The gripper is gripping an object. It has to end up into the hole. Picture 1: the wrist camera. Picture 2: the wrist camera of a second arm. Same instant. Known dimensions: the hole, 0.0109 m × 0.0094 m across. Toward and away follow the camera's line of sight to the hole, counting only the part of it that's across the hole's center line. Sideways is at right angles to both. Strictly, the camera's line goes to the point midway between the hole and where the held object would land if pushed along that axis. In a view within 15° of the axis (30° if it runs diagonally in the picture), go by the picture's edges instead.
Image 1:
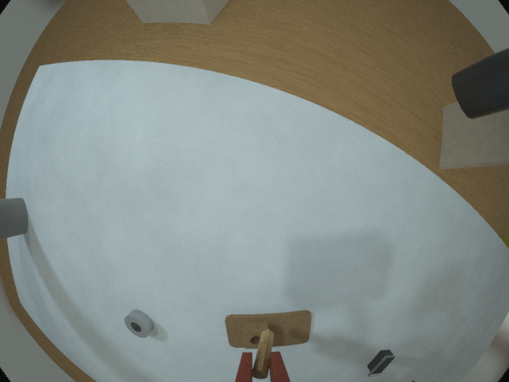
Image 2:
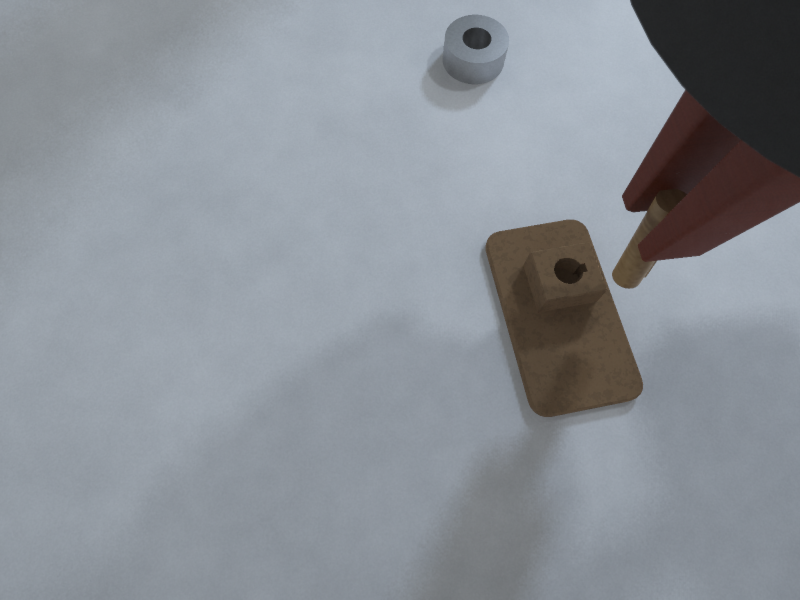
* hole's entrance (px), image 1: (256, 340)
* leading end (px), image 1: (267, 334)
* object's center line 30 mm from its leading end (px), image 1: (261, 367)
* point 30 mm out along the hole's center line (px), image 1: (256, 370)
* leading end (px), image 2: (626, 276)
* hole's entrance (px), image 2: (568, 270)
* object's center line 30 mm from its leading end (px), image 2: (664, 216)
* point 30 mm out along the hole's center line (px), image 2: (600, 226)
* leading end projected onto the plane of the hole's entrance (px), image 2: (617, 286)
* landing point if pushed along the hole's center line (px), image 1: (267, 327)
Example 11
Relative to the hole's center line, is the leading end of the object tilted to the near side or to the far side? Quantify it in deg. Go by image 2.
near side, 5.1 degrees
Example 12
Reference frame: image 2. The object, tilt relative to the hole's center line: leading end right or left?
right
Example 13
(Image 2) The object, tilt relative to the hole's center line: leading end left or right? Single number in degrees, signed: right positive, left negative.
7.3
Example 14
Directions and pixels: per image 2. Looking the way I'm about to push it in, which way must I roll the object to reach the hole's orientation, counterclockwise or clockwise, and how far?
Counterclockwise, 3.3°.
